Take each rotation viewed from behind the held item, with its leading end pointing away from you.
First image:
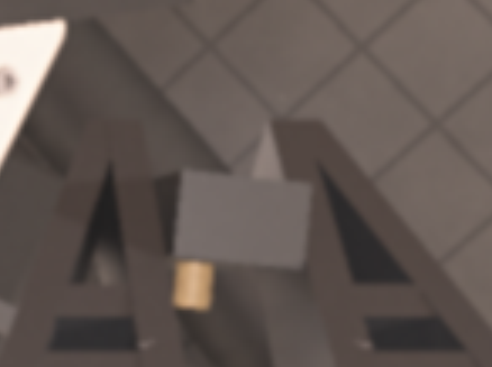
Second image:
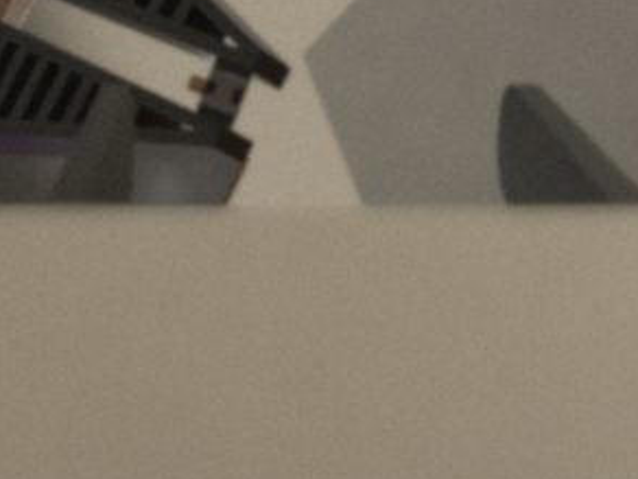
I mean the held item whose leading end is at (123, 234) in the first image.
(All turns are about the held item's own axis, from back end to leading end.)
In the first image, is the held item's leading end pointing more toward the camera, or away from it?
Away
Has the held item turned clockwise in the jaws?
Yes
